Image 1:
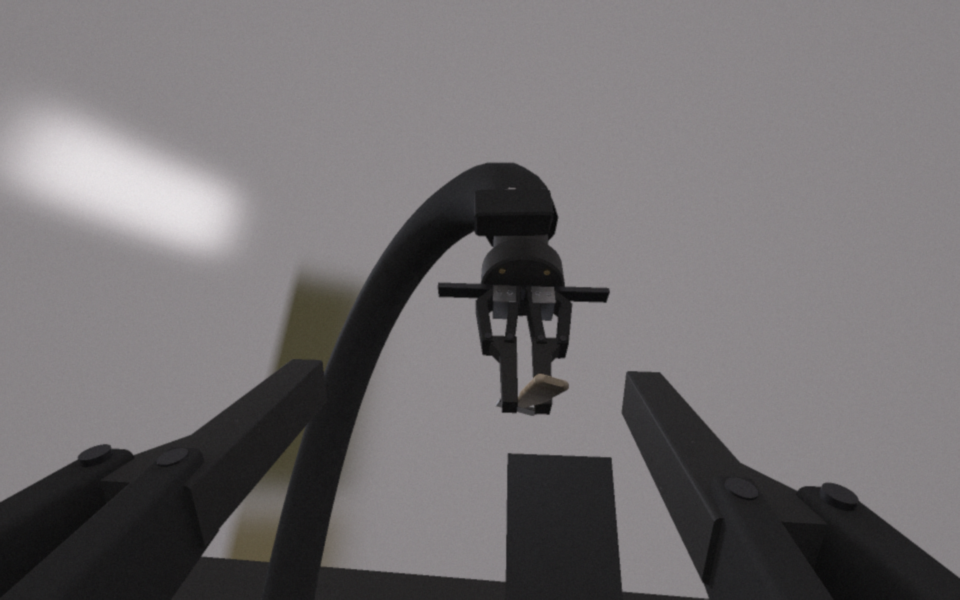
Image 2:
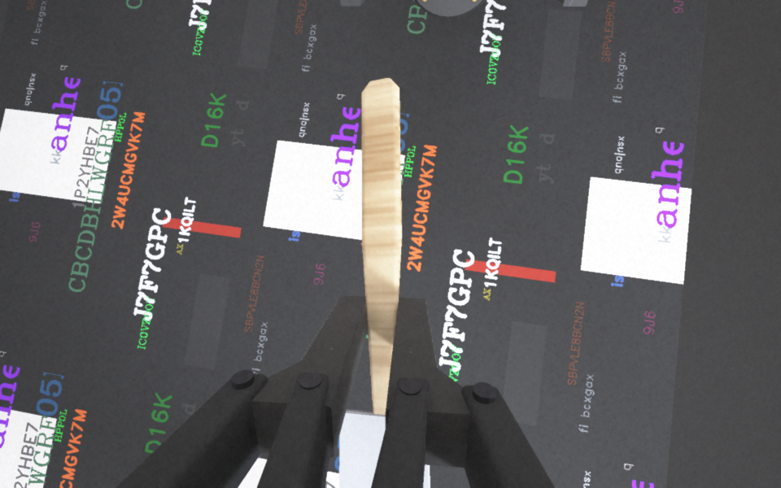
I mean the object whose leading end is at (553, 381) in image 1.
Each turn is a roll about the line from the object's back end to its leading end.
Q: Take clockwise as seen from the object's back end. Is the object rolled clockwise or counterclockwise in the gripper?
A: Counterclockwise
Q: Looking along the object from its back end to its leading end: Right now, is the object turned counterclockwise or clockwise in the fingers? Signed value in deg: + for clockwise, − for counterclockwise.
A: -12
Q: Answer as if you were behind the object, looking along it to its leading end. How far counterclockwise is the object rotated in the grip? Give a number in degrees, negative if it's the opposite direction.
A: 12
